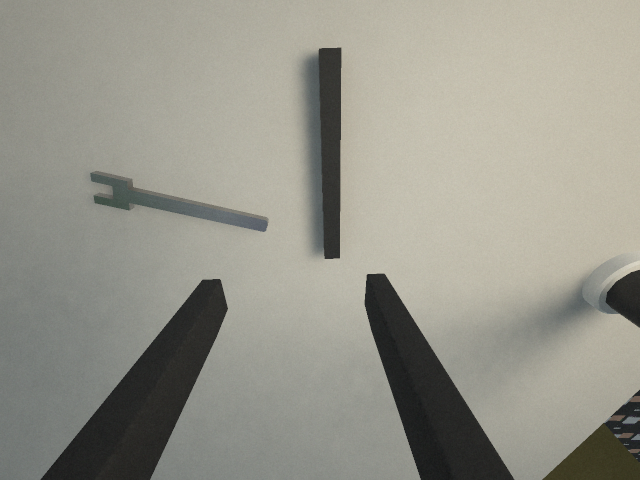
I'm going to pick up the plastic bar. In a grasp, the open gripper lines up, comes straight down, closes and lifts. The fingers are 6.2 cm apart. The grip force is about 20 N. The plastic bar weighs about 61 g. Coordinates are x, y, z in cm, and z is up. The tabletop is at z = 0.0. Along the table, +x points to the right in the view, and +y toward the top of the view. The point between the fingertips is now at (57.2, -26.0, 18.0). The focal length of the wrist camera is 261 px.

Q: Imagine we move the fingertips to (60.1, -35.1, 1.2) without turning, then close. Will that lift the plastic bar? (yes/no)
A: yes

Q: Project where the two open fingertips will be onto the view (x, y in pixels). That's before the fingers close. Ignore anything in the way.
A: (305, 260) and (357, 258)

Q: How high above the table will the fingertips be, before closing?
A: 1.2 cm

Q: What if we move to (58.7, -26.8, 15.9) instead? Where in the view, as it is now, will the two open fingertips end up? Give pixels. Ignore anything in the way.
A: (268, 279) and (385, 275)

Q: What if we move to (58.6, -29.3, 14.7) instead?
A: (274, 300) and (375, 297)

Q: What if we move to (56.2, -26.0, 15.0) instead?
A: (223, 258) and (338, 254)

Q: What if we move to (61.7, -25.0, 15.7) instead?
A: (325, 246) and (448, 242)

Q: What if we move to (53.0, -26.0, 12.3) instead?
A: (184, 236) and (283, 232)

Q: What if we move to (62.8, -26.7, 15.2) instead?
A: (344, 268) and (456, 265)

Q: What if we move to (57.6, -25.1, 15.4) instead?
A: (244, 246) and (365, 242)

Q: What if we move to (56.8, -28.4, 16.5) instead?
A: (233, 311) and (349, 307)
